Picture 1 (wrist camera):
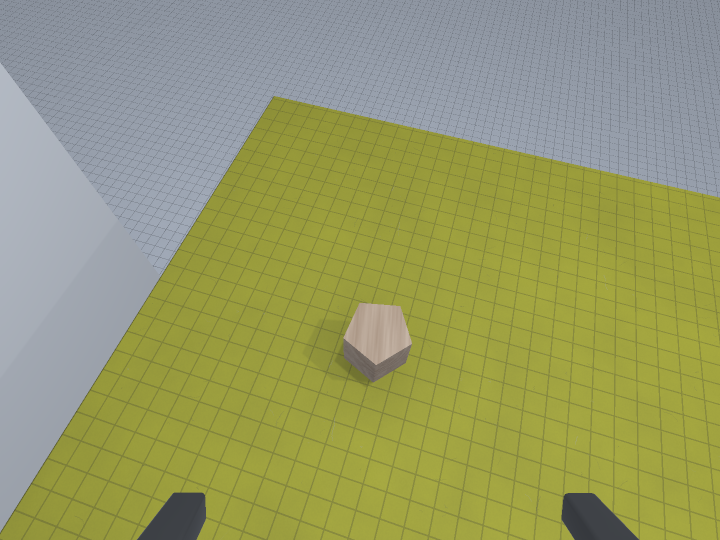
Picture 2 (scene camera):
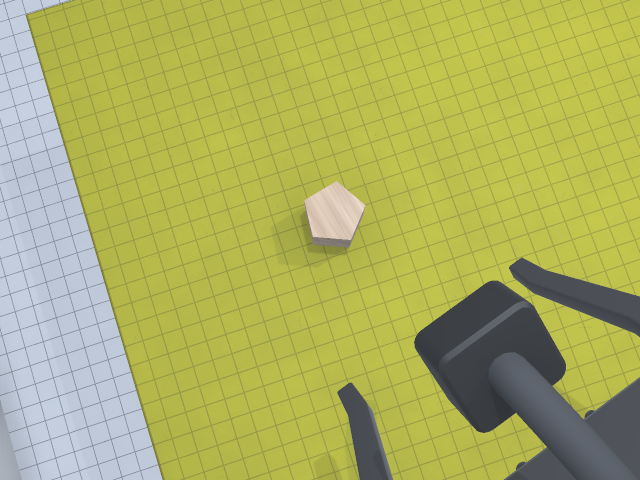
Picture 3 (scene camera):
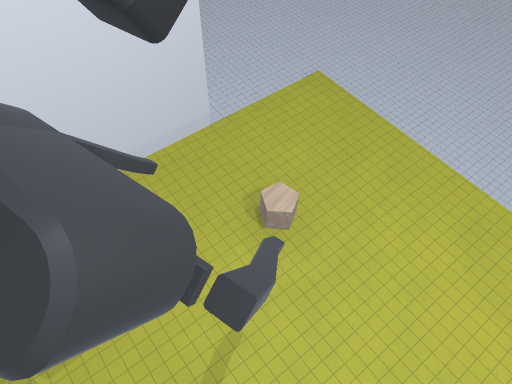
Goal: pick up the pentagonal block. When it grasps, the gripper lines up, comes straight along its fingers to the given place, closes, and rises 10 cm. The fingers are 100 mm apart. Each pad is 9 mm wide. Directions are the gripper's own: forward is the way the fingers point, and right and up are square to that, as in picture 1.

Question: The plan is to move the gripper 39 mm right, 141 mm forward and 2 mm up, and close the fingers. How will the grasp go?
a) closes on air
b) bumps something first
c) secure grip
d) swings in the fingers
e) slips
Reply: b
